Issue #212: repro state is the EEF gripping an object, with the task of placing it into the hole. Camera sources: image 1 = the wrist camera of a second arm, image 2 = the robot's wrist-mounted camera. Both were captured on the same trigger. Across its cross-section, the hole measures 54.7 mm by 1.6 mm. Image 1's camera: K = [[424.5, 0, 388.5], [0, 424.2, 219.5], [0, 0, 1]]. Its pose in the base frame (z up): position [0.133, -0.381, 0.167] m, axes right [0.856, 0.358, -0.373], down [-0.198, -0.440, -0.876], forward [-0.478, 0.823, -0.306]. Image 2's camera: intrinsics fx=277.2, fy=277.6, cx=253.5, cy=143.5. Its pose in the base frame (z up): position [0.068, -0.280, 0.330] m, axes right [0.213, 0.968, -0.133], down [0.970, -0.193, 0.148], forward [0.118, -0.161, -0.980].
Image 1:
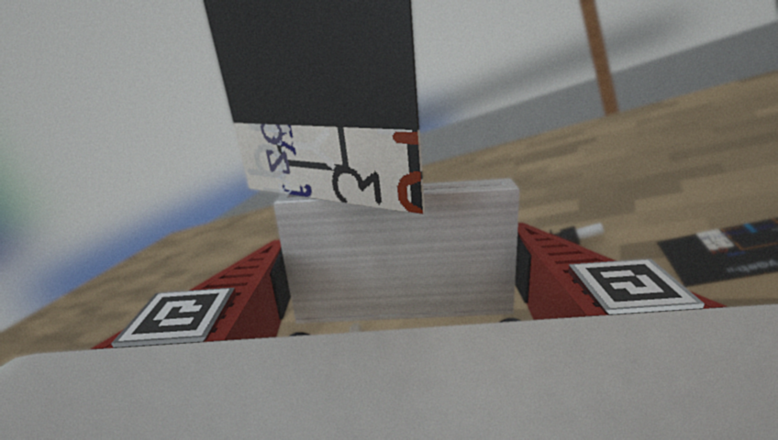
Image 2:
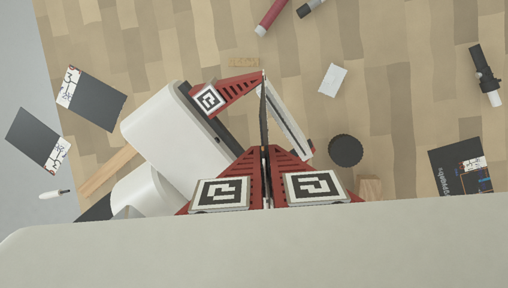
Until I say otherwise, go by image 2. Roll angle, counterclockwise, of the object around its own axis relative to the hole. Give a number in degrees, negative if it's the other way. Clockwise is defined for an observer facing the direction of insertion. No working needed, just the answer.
-29

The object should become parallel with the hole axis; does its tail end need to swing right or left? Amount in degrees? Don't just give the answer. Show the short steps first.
Tip at [266, 110]
50 mm back along its center line: [266, 142]
If it were straight, that would be at [270, 142]
The difference has a component of 4.6 px left
At about 2.0 px/mm, that's 4.6 / 2.0 = 2.3 mm
Its tail end leans asin(2.3 / 50) = 3° that way, so its tip points right
Answer: right, 3°

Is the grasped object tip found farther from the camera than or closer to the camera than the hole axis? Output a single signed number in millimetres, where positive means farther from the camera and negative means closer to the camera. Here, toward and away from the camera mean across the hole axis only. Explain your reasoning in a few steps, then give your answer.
Image 2: tip at [266, 110], hole at [286, 126]
Image 1: tip at [326, 199], hole at [394, 189]
Let g be the gap along the axis, d the offset away from image 2's camera, and s the offset to the right in image 2
s ≈ -10.8 mm
In image 2 it looks -13.6 mm out along the axis: 0.38 g + 0.92 d + 0.07 s = -13.6
In image 1 it looks -1.2 mm out along the axis: 0.95 g - 0.12 d + 0.29 s = -1.2
Solving: g = 0.3 mm, d = -14.1 mm
Answer: -14.1

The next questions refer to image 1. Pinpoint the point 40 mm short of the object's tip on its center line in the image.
[296, 23]

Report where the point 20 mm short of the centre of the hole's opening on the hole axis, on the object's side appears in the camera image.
[389, 110]

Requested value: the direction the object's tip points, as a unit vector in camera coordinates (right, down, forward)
[0.09, 0.90, 0.42]

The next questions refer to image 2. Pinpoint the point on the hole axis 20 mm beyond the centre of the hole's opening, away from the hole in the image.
[289, 138]

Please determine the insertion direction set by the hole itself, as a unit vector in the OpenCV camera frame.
[0.00, -0.42, 0.91]

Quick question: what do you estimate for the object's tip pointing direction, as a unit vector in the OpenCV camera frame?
[0.04, -0.43, 0.90]

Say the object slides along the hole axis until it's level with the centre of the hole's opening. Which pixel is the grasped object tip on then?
[266, 110]

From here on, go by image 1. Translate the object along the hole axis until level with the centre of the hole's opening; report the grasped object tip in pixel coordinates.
[326, 200]

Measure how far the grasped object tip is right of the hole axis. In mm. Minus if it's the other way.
-17.4
